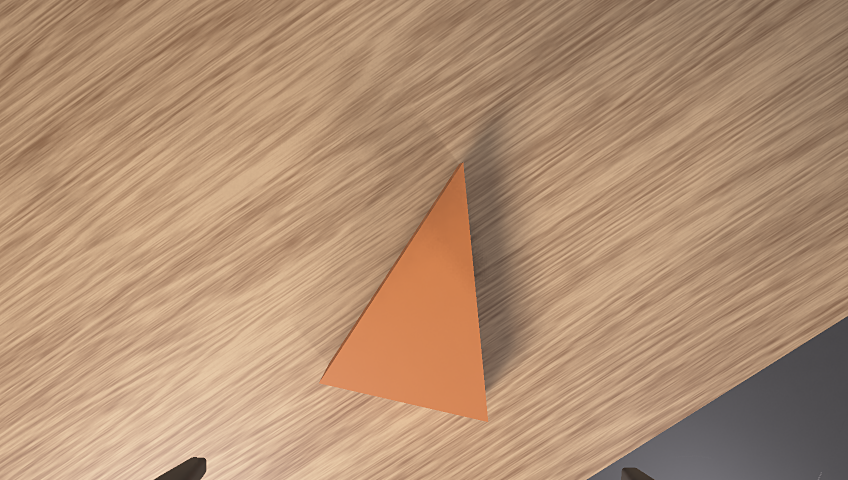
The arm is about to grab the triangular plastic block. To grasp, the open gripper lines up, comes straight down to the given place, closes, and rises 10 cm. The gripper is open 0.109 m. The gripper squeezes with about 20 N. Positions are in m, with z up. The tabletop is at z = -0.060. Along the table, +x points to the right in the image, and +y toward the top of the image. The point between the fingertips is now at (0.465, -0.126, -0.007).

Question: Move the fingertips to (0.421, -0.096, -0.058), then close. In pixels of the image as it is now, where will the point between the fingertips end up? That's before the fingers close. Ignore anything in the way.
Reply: (290, 311)

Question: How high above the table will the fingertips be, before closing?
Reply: 0.002 m

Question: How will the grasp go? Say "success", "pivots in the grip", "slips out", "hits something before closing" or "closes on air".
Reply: hits something before closing
